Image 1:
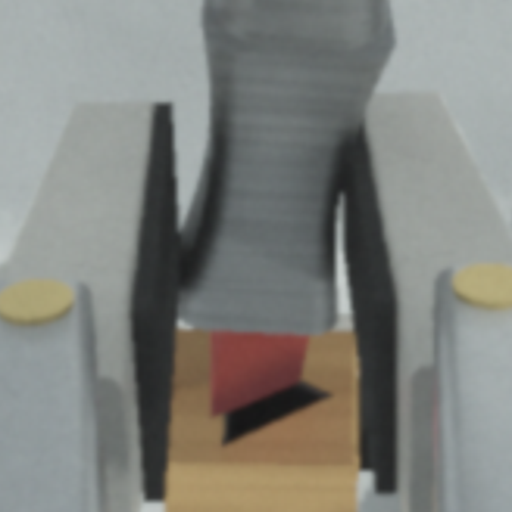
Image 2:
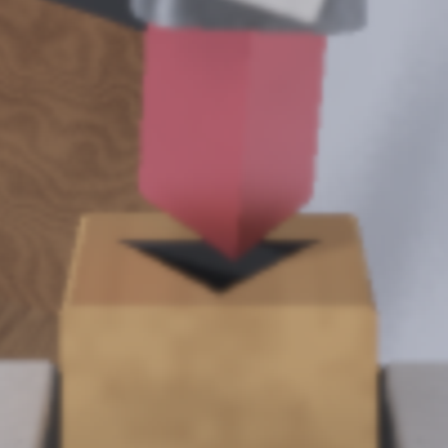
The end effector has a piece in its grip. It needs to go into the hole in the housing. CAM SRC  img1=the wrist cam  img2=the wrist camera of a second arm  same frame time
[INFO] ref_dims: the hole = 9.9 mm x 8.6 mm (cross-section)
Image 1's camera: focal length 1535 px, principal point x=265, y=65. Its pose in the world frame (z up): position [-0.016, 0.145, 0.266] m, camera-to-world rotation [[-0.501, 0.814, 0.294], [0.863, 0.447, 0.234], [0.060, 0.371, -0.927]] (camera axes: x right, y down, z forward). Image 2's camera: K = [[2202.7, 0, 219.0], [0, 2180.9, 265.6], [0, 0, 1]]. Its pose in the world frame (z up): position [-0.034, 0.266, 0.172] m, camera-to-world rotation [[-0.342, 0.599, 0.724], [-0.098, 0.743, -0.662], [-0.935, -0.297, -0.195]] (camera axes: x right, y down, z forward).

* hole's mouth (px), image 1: x=261, y=394
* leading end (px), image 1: x=240, y=379
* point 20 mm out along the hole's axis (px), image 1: x=255, y=246
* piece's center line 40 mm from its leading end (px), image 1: x=294, y=25
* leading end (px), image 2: x=228, y=219
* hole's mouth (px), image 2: x=219, y=256
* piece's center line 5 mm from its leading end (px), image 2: x=234, y=131
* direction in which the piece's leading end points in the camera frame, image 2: [-0.06, 0.90, 0.42]
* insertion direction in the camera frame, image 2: [0.00, 0.95, 0.30]
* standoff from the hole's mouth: 1 mm
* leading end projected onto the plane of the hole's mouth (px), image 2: x=228, y=246
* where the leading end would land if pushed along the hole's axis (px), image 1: x=240, y=389
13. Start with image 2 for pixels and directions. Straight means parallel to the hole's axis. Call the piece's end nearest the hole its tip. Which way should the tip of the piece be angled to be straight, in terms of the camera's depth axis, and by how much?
Toward the camera, 7°
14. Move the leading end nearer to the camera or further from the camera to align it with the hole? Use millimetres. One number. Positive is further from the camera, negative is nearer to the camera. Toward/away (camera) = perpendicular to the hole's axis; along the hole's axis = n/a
-2
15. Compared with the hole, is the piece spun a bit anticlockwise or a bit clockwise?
anticlockwise
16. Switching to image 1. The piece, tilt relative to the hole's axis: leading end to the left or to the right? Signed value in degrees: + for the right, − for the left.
-8
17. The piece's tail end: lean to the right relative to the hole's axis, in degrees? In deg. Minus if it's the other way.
8
